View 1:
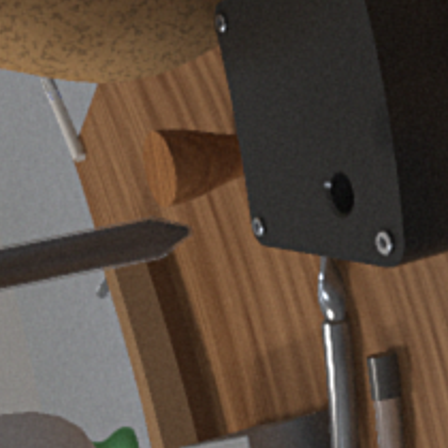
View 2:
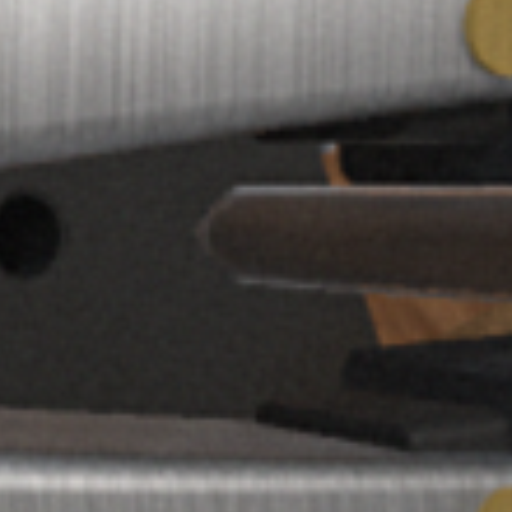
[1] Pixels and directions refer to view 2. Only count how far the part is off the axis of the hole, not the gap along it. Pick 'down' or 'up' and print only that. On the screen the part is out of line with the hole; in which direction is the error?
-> up
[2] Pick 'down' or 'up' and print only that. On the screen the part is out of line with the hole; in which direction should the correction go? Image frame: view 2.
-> down
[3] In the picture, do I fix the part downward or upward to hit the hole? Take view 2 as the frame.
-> Fix it downward in the picture.
